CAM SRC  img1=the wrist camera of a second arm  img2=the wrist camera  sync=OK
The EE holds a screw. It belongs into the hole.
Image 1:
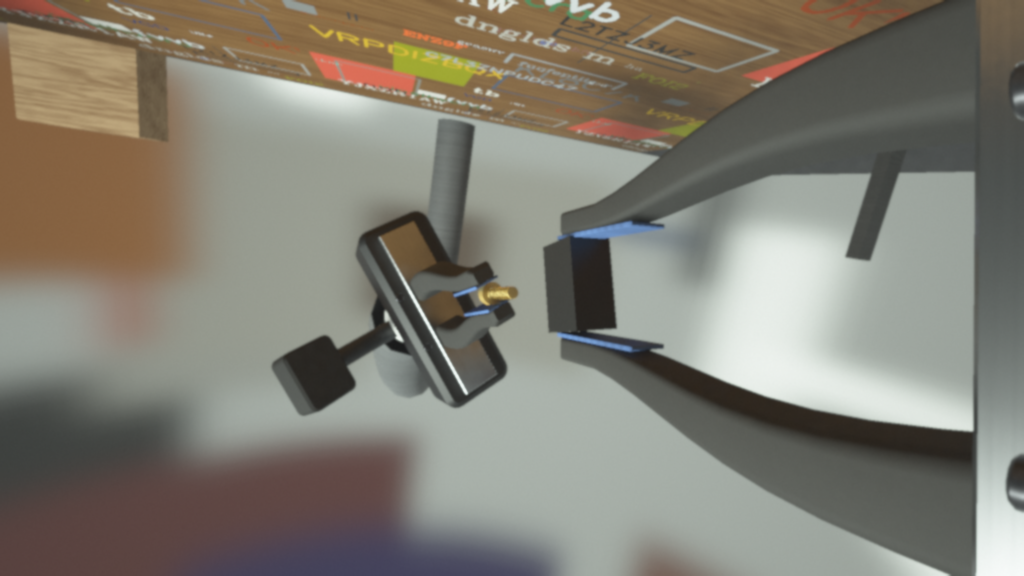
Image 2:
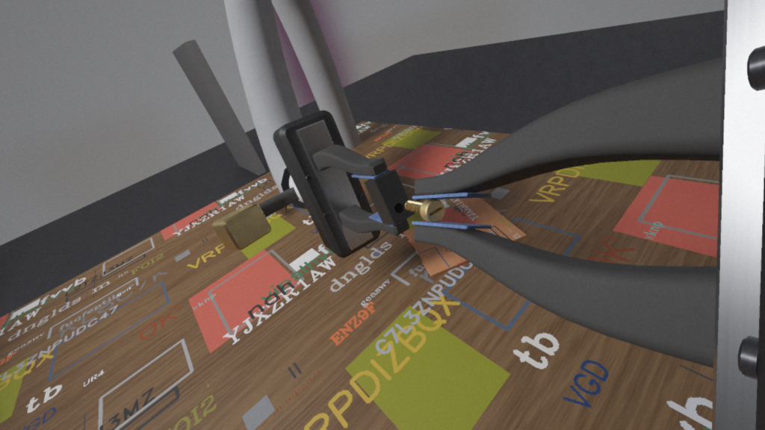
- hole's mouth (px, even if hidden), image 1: (561, 270)
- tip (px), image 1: (512, 292)
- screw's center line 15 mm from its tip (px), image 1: (495, 293)
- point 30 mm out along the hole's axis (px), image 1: (520, 282)
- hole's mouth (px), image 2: (399, 208)
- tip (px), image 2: (409, 205)
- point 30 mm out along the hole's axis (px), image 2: (428, 208)
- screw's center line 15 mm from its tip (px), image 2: (426, 209)
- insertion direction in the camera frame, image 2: [-0.40, -0.02, 0.92]
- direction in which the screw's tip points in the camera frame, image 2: [-0.40, -0.13, 0.90]
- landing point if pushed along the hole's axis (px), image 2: (387, 205)
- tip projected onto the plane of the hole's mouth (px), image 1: (546, 283)
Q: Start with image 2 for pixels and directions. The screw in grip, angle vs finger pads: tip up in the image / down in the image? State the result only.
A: up
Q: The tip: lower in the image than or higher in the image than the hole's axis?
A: higher
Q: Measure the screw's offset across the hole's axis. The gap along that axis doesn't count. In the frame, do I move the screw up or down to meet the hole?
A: down
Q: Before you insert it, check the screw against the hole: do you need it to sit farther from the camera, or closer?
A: Farther
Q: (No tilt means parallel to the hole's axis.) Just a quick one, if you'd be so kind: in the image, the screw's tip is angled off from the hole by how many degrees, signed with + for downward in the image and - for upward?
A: -6.6°
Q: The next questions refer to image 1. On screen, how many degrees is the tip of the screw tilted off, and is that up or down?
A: 6.6°, down
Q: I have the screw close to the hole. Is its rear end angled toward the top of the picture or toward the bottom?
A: Top
